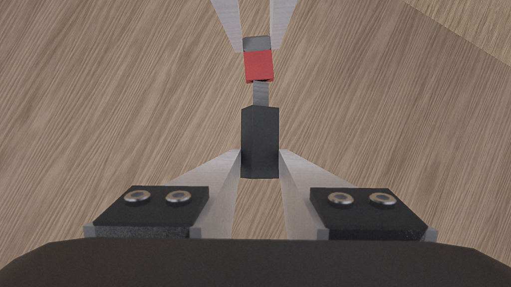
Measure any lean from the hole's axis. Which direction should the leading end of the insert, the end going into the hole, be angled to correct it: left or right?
left
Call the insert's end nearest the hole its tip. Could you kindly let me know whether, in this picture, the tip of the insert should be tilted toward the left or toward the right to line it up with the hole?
The tip should be tilted toward the left.
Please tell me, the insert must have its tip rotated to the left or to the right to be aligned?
To the left.
